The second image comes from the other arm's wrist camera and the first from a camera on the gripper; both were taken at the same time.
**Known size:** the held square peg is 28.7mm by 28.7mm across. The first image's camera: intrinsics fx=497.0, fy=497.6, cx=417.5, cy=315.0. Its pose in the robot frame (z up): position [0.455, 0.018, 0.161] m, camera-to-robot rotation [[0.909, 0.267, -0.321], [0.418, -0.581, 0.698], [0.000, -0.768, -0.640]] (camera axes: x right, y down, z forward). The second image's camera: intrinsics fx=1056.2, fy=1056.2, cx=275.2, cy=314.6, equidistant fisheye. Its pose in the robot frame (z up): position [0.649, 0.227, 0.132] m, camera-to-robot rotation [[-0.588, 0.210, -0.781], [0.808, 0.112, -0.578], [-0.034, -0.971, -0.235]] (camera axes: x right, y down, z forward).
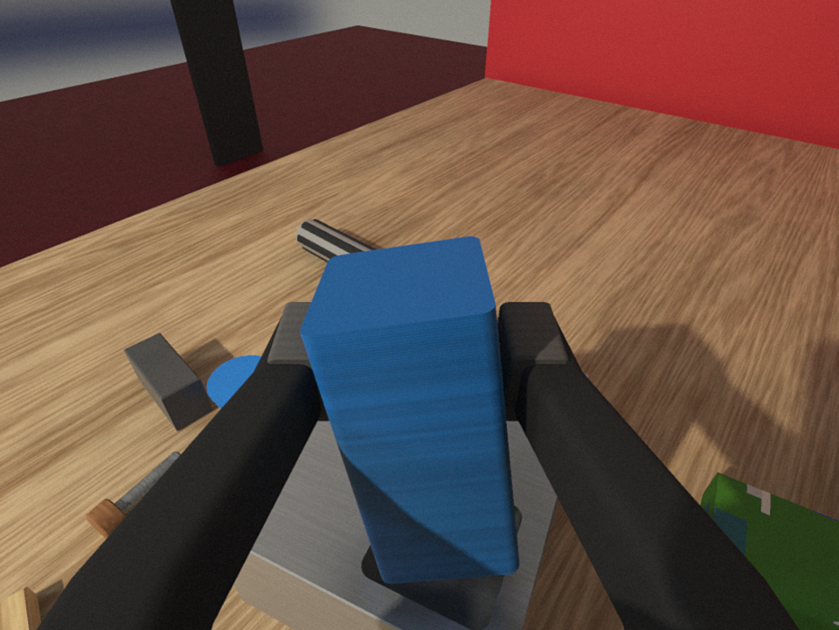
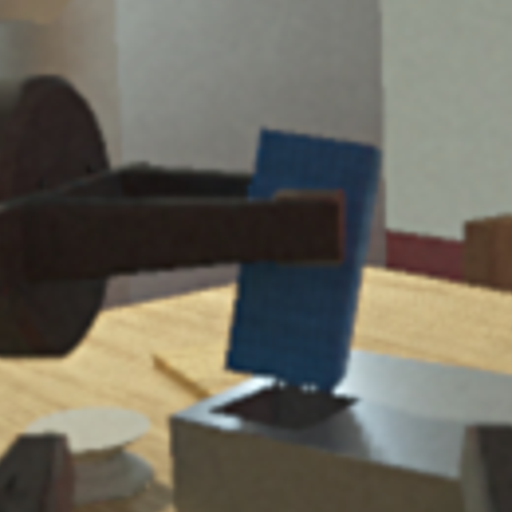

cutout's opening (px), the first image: (444, 539)
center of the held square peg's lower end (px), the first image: (447, 517)
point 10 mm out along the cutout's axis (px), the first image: (446, 517)
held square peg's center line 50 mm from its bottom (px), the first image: (410, 333)
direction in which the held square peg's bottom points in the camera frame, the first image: [0.16, 0.85, 0.50]
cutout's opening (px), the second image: (285, 405)
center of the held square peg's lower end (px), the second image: (286, 373)
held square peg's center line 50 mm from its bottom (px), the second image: (317, 182)
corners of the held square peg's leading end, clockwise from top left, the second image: (220, 371), (245, 357), (347, 376), (333, 392)
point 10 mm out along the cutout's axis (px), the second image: (284, 368)
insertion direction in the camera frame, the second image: [0.03, 0.97, 0.24]
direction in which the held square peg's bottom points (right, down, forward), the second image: [-0.16, 0.98, 0.11]
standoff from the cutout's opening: 0.0087 m
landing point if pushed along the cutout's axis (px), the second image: (287, 405)
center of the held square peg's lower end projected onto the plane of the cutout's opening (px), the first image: (445, 536)

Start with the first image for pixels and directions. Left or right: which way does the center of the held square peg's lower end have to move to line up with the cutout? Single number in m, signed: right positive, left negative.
-0.0002

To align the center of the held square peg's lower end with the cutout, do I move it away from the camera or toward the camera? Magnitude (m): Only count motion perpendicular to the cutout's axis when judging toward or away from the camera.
toward, 0.0007 m

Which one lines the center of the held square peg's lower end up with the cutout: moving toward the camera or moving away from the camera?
toward

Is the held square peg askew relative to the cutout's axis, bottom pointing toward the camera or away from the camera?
toward

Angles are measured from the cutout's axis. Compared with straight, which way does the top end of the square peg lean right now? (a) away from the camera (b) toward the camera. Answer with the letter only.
a

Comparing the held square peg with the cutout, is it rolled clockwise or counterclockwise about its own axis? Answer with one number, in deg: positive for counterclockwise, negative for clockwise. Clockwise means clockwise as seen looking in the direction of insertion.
25

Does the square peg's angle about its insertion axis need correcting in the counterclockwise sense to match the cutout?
No.

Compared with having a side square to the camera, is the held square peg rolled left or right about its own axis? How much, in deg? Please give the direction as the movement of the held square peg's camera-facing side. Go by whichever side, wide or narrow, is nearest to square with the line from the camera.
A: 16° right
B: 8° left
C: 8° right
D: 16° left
B

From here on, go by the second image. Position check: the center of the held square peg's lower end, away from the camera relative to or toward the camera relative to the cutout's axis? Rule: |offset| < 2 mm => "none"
none
